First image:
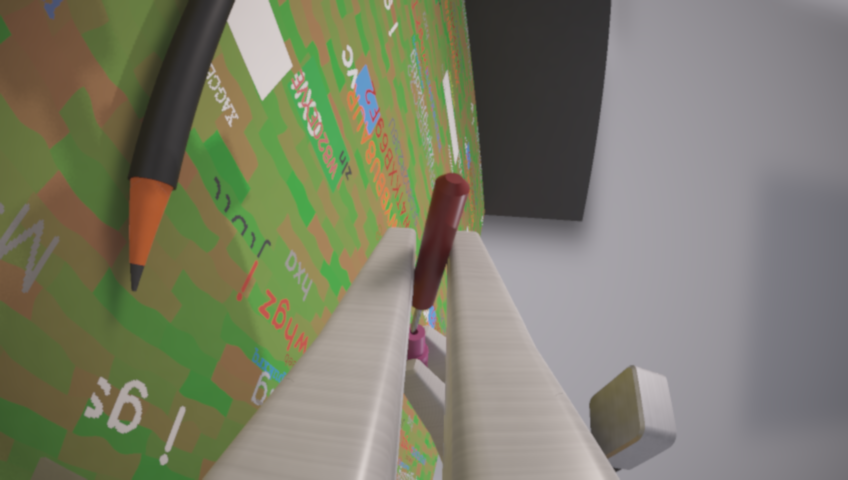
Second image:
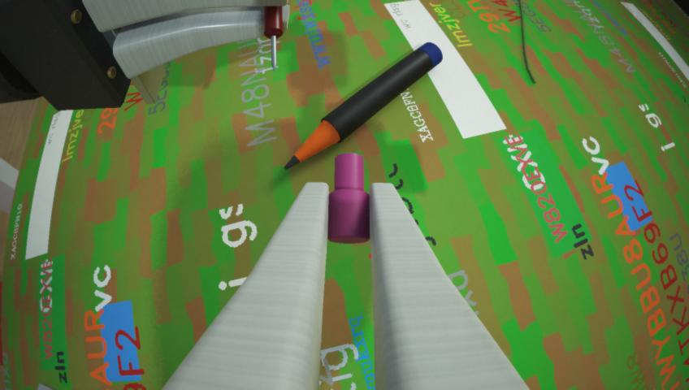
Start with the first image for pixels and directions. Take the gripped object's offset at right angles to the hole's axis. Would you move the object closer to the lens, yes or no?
No
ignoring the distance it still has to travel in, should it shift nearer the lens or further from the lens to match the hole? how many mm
further from the lens, 24.9 mm
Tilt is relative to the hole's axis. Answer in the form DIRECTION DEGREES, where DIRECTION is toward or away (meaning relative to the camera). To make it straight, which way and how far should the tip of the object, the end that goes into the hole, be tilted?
toward 9
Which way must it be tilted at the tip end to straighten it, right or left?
right
